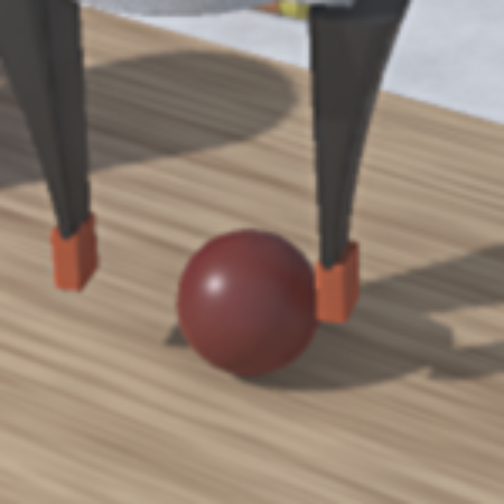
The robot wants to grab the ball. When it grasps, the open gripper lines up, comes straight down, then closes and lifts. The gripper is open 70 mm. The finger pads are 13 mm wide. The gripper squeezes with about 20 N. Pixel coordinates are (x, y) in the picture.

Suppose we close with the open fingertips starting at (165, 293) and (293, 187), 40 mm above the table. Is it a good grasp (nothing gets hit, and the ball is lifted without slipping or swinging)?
No.
